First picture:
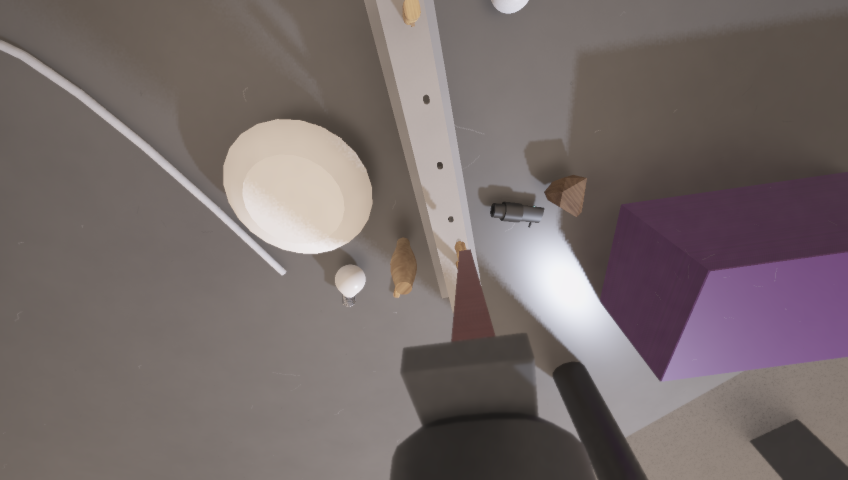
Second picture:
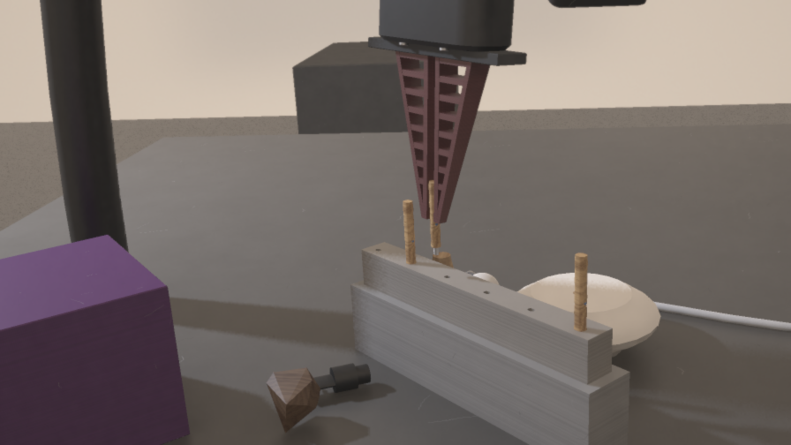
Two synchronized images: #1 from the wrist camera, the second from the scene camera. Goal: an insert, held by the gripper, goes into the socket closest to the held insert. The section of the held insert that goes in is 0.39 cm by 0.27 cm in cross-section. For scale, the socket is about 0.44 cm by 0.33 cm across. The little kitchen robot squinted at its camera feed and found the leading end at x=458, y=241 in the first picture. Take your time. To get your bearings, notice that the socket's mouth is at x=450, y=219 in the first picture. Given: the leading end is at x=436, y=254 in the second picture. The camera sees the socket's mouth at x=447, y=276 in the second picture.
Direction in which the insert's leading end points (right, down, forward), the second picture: [0.05, 0.93, 0.35]
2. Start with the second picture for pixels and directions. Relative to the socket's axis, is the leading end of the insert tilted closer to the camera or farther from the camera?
Farther
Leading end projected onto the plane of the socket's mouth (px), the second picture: x=437, y=274
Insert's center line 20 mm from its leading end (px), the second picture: x=435, y=222
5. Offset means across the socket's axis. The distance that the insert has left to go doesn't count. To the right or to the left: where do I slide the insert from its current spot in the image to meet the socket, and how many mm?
To the right, 6 mm
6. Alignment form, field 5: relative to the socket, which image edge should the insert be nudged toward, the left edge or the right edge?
Right edge
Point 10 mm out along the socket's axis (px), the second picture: x=446, y=261
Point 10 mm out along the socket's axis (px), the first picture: x=453, y=227
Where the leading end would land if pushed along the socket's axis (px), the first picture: x=455, y=229
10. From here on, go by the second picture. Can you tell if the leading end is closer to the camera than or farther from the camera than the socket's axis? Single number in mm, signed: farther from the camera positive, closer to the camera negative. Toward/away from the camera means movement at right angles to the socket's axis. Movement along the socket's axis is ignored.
5
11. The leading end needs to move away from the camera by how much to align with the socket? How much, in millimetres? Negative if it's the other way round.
-5
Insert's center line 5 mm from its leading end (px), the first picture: x=459, y=245
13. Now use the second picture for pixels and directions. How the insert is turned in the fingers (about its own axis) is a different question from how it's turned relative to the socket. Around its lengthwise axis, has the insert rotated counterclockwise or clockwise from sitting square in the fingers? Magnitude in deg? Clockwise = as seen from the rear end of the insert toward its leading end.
Unclear from this view: probably between 58° clockwise and 20° clockwise. I'd look again from closer, or from another side.
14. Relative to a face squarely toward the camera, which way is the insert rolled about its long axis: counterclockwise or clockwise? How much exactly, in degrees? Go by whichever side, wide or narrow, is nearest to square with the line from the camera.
Hard to tell from this view: probably between 16° clockwise and 56° counterclockwise. I'd look again from closer, or from another side.
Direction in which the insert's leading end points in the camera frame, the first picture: [-0.07, -0.50, 0.86]
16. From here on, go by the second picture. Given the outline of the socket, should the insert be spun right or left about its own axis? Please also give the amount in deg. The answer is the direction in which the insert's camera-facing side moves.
Unclear from this view: probably between 4° left and 35° right. I'd look again from closer, or from another side.
